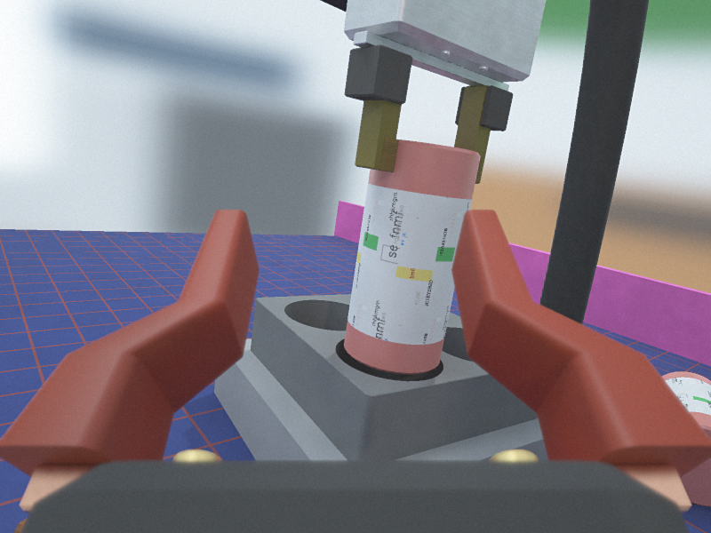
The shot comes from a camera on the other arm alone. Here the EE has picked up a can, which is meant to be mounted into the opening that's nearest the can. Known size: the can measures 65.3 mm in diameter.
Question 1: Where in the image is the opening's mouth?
[389, 355]

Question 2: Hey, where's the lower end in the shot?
[391, 353]

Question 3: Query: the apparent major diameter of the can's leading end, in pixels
91 px

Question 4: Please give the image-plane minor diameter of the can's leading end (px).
35 px

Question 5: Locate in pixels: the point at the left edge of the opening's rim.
[336, 345]

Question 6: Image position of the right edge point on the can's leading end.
[436, 362]

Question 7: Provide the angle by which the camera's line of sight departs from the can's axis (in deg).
68 degrees

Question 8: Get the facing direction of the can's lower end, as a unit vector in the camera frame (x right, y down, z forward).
[-0.14, 0.97, 0.22]

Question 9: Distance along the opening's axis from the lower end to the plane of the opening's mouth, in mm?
1.4 mm

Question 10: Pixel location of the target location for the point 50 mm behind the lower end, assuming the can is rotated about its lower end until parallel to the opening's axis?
[403, 282]

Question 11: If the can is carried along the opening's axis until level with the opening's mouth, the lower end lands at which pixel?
[390, 355]
